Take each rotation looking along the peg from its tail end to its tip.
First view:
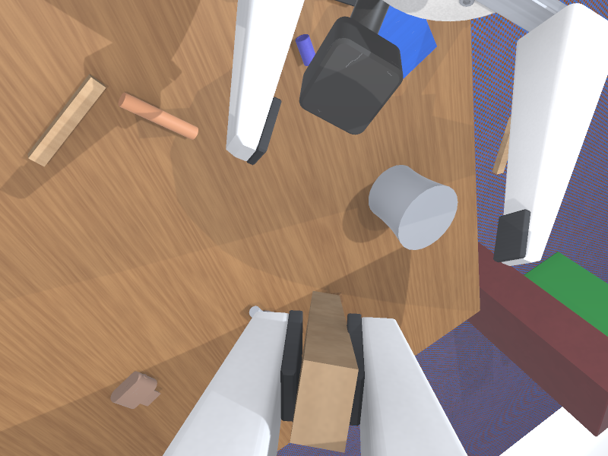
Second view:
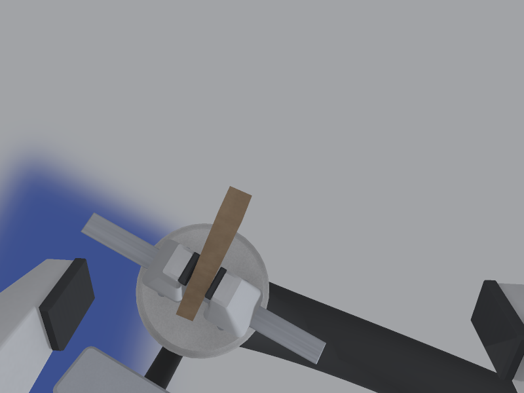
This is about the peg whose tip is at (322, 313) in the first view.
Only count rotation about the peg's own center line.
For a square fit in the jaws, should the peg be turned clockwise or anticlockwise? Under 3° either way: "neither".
Anticlockwise
